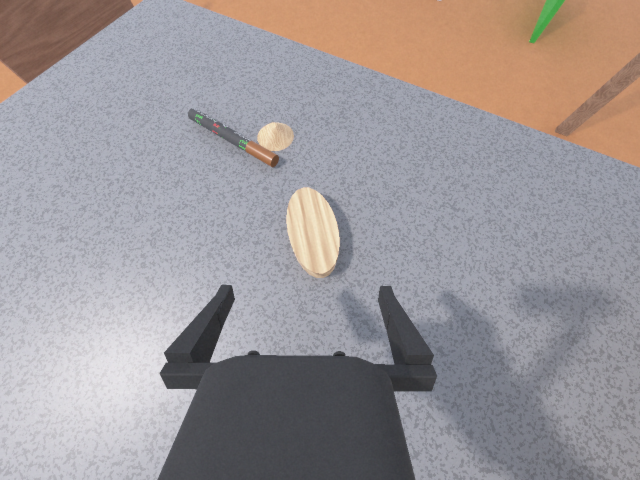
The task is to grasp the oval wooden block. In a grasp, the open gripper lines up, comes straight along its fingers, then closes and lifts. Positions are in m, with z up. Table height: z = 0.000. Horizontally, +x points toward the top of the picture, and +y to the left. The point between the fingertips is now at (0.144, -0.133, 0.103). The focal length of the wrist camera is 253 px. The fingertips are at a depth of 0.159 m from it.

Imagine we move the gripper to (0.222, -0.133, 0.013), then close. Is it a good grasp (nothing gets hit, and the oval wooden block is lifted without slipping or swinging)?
Yes.

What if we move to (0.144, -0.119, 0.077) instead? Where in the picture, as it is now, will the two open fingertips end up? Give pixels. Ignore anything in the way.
(227, 298) and (352, 299)

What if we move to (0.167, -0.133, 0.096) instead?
(241, 259) and (373, 260)
